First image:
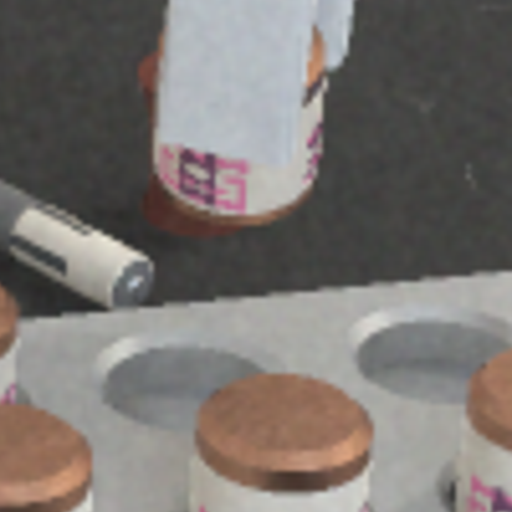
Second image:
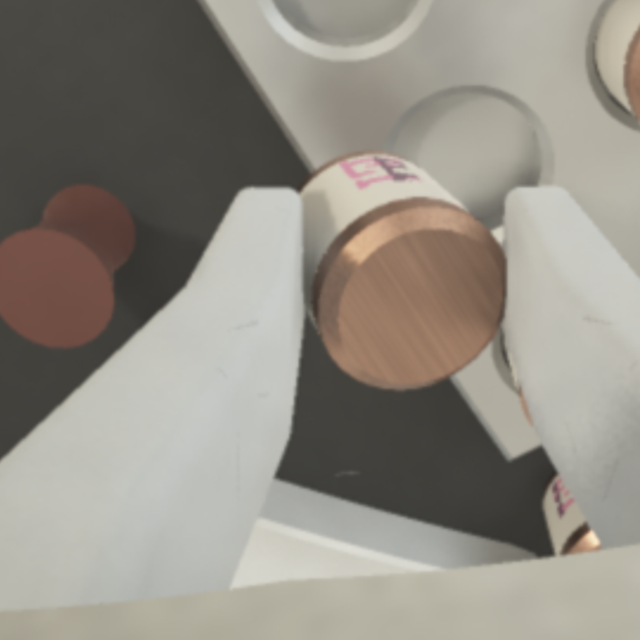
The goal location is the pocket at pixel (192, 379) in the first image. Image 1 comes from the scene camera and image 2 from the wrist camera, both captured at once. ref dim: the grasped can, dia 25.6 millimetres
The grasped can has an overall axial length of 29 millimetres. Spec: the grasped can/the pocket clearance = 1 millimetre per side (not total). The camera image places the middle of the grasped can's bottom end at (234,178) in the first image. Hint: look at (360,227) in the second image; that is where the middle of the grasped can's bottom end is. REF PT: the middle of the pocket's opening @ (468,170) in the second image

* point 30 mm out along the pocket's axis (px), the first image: (204,211)
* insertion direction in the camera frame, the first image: [-0.06, 0.86, 0.52]
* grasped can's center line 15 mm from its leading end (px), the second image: (389,266)
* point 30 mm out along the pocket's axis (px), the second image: (490,239)
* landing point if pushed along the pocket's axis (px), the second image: (360,169)
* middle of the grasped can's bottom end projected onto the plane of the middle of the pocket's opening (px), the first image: (223,321)
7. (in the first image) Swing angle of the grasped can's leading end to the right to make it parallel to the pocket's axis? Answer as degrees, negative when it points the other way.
-1
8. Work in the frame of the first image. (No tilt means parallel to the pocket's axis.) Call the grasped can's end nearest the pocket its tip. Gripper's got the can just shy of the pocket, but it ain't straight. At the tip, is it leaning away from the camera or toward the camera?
Away
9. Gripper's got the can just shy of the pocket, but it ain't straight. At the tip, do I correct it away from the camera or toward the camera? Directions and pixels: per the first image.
Toward
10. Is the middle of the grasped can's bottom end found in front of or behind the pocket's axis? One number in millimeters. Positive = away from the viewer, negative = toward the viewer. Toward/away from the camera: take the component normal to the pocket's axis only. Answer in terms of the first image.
+18.8
